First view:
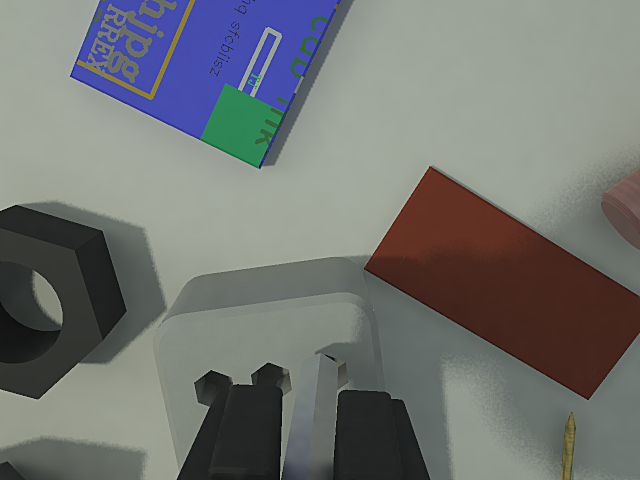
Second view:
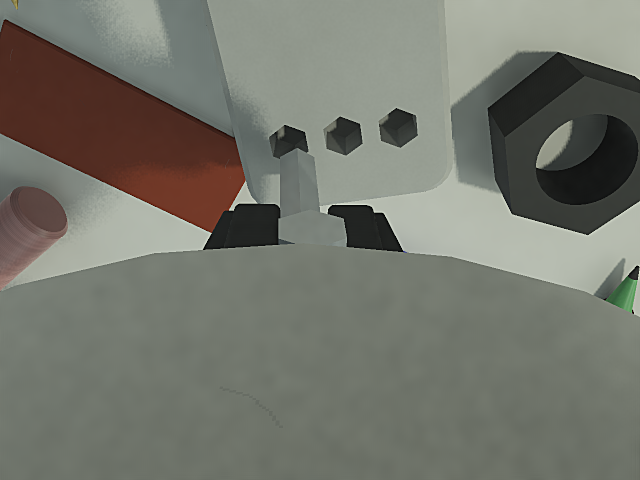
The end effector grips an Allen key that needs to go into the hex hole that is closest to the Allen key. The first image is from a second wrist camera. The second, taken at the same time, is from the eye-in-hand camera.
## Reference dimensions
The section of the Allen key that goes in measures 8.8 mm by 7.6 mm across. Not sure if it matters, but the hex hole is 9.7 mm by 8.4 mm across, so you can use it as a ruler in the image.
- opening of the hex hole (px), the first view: x=328, y=374
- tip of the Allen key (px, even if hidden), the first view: x=319, y=371
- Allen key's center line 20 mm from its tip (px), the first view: x=314, y=419
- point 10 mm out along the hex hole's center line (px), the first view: x=329, y=396
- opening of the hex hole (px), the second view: x=288, y=144
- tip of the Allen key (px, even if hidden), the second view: x=297, y=165
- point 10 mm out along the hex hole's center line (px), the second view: x=286, y=163
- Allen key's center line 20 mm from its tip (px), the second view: x=299, y=207
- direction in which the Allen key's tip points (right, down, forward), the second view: [-0.05, -0.53, 0.85]
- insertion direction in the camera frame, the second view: [0.01, -0.53, 0.85]
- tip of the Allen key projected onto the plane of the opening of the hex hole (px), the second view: x=297, y=156
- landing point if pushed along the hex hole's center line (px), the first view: x=319, y=361
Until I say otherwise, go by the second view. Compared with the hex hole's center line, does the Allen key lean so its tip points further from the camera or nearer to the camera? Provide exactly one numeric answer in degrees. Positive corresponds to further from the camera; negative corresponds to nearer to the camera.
1
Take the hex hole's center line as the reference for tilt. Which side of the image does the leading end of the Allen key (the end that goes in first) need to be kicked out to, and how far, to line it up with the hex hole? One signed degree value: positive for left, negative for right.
-4°
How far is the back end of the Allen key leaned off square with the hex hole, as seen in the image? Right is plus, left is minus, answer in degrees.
4°
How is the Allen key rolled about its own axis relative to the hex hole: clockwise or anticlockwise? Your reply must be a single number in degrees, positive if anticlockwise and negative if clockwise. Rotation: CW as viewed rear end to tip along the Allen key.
-11
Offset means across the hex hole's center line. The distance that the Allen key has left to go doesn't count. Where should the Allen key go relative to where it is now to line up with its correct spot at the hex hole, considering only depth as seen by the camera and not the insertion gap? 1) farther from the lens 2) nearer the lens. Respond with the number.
2
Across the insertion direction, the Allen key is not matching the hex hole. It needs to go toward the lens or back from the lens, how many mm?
Toward the lens, 2.7 mm.
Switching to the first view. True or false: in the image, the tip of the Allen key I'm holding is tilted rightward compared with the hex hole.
True
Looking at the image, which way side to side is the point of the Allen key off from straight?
Right
